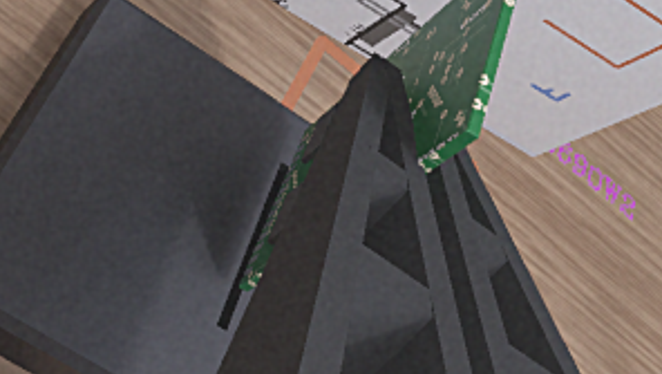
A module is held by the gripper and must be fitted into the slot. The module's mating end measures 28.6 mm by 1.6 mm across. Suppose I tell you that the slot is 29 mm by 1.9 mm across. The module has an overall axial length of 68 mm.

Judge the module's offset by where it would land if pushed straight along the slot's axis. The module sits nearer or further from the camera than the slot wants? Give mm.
Further, 2.6 mm.

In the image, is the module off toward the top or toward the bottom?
Top

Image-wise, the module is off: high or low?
High

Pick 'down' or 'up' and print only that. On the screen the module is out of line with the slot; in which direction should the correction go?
down

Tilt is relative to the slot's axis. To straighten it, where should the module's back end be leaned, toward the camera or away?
It should be leaned away from the camera.

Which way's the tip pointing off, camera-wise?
Away from the camera.

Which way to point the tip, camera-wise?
Toward the camera.

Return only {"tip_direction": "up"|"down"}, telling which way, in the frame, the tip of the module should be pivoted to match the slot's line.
{"tip_direction": "up"}

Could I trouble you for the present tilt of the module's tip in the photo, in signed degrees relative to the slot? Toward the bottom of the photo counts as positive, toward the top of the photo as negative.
+5°

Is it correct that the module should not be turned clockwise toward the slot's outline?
Yes

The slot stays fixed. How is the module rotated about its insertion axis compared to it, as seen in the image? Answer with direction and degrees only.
clockwise 2 degrees
